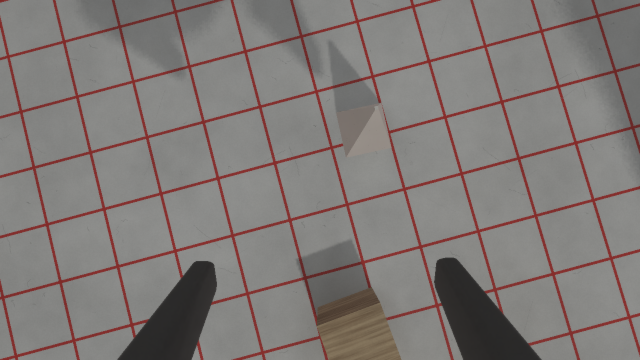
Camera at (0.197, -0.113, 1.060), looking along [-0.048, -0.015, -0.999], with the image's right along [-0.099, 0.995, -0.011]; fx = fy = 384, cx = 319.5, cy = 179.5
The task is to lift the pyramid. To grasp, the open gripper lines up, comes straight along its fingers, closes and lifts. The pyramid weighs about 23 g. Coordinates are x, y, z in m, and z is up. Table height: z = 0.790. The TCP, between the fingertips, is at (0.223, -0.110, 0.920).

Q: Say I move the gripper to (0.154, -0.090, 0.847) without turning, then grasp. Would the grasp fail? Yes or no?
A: Yes
